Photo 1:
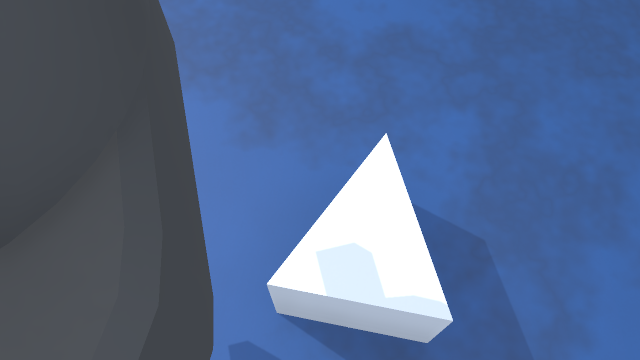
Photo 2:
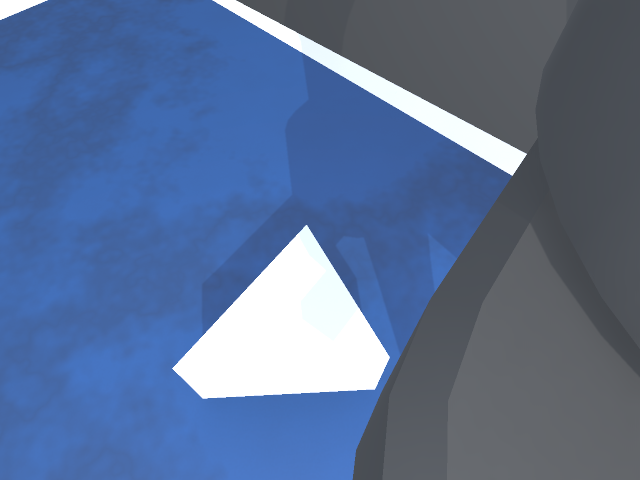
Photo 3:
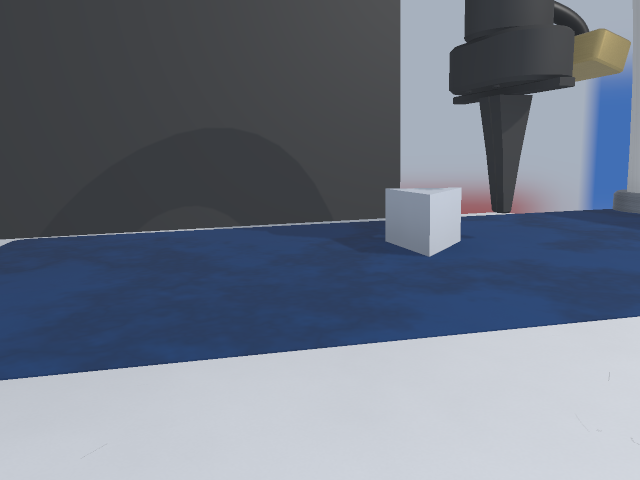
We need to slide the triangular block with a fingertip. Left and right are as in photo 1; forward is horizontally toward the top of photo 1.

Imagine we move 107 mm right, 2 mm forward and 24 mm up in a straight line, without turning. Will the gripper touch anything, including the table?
Yes.
